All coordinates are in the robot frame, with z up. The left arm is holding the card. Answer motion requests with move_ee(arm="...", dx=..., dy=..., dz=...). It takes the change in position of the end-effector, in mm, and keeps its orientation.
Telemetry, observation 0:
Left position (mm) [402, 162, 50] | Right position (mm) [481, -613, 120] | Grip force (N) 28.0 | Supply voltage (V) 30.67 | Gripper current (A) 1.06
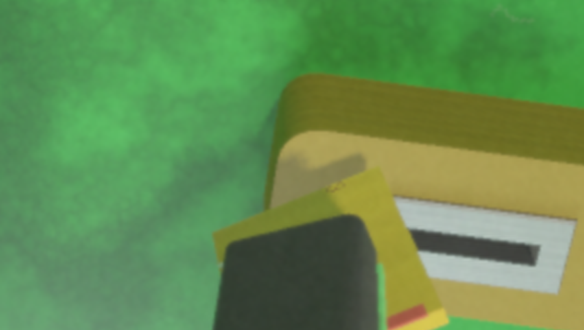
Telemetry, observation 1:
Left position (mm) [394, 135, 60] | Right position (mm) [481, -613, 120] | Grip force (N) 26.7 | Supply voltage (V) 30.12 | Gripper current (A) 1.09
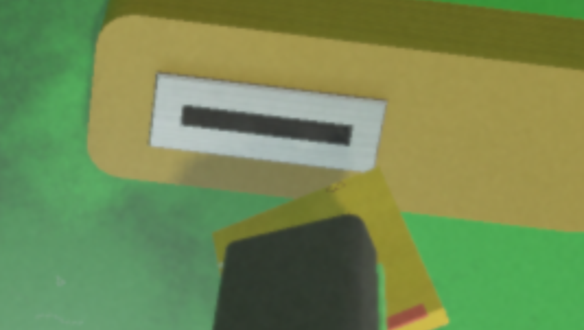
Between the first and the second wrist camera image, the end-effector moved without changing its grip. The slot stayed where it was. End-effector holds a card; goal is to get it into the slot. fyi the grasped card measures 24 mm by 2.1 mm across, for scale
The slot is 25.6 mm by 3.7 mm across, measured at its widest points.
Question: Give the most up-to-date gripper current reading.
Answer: 1.09 A
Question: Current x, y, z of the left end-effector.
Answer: [394, 135, 60]
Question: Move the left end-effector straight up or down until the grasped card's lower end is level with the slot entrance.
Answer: move_ee(arm="left", dx=0, dy=0, dz=-21)
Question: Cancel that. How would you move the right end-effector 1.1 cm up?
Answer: move_ee(arm="right", dx=0, dy=0, dz=11)
